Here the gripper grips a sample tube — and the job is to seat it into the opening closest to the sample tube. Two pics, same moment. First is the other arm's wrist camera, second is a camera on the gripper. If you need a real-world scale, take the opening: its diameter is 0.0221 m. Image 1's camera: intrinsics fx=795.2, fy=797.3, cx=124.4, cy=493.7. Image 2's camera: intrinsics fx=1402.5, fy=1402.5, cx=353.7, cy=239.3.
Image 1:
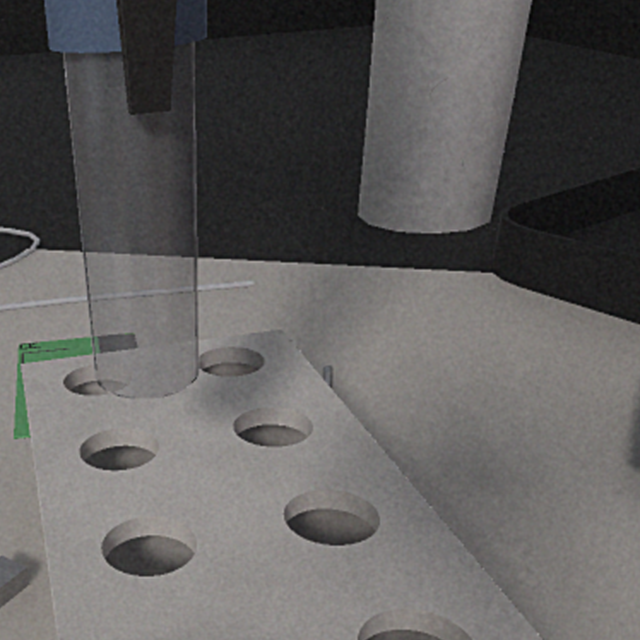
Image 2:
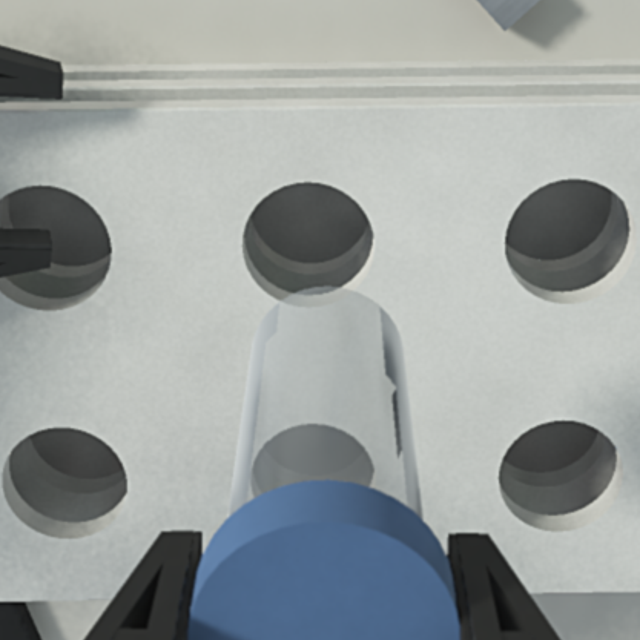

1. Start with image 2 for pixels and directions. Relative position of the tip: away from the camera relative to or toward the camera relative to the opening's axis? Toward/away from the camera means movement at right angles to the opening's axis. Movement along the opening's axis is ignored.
Away

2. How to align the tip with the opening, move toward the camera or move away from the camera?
Toward

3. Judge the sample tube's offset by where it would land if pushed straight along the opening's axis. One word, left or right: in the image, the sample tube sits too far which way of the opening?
right

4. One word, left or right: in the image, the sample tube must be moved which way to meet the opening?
left
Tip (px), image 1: (147, 377)
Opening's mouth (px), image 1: (149, 545)
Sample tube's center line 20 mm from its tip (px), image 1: (141, 282)
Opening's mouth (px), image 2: (308, 245)
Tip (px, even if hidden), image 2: (327, 355)
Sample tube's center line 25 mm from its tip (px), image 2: (326, 435)
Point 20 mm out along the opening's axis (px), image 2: (306, 287)
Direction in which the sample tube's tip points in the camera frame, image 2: [-0.01, -0.32, 0.95]
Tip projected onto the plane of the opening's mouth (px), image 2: (328, 258)
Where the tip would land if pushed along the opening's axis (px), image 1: (156, 534)
